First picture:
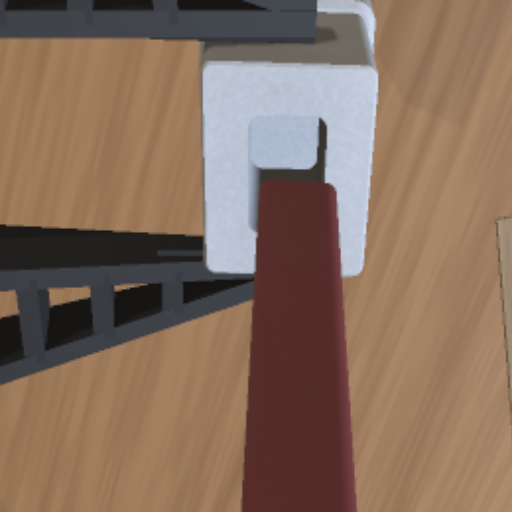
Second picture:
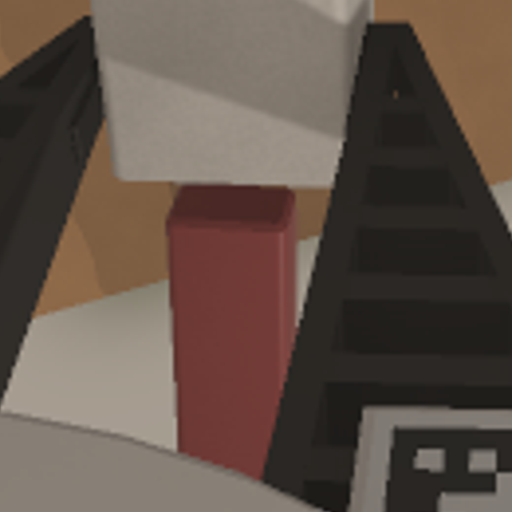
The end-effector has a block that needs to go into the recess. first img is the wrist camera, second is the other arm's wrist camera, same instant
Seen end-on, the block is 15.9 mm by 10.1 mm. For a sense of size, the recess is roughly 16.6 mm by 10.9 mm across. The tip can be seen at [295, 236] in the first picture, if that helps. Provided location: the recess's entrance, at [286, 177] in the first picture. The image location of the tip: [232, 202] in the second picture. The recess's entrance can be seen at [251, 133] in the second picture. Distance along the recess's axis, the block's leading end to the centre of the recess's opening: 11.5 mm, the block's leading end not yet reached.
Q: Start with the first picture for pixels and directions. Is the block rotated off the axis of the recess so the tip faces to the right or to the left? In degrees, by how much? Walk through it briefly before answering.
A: Tip at [295, 236]
50 mm back along its center line: [295, 465]
If it were straight, that would be at [302, 447]
The difference has a component of 8.4 px to the left
At about 9.92 px/mm, that's 8.4 / 9.92 = 0.8 mm
Its tail end leans asin(0.8 / 50) = 1° that way, so its tip points to the right
Answer: right, 1°

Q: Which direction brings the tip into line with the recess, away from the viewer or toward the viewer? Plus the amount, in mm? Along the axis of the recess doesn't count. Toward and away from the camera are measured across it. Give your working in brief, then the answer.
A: The first picture: tip at [295, 236], recess at [286, 177]
The second picture: tip at [232, 202], recess at [251, 133]
Let g be the gap along the axis, d the offset away from the first picture's camera, and s the offset to the right in the first picture
s ≈ 0.9 mm
In the first picture it looks 7.5 mm out along the axis: 0.35 g + 0.94 d - 0.01 s = 7.5
In the second picture it looks 8.8 mm out along the axis: 0.85 g - 0.16 d - 0.5 s = 8.8
Solving: g = 11.6 mm, d = 3.7 mm
Answer: toward, 3.7 mm

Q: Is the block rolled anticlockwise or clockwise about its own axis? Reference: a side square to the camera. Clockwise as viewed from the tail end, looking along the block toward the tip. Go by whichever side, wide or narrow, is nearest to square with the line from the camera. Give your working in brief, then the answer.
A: Across its tip, its midline runs from [263, 234] to [326, 238]
Square to the camera, that would run from [263, 236] to [326, 236]
So it's rolled about 3° clockwise
Answer: clockwise

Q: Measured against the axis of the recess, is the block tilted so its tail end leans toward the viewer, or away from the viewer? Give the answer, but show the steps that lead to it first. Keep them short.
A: Tip at [295, 236]
50 mm back along its center line: [295, 465]
If it were straight, that would be at [302, 447]
The difference has a component of 18.5 px away from the viewer
At about 8.2 px/mm, that's 18.5 / 8.2 = 2.3 mm
Its tail end leans asin(2.3 / 50) = 3° that way, so its tip points toward the viewer
Answer: away

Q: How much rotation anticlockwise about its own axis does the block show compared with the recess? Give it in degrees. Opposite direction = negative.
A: -1

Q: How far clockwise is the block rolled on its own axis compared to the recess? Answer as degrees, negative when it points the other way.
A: 1
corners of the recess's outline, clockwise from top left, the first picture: [248, 114], [328, 116], [321, 235], [247, 233]
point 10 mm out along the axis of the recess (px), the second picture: [256, 198]
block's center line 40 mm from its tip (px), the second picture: [238, 433]
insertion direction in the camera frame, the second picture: [0.01, -0.90, -0.44]
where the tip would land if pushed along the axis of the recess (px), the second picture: [225, 127]
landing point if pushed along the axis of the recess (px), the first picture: [293, 202]

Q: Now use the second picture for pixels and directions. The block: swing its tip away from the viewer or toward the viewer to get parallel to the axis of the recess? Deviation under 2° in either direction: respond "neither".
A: neither

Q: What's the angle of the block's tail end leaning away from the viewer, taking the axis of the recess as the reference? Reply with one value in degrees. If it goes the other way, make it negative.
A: 0
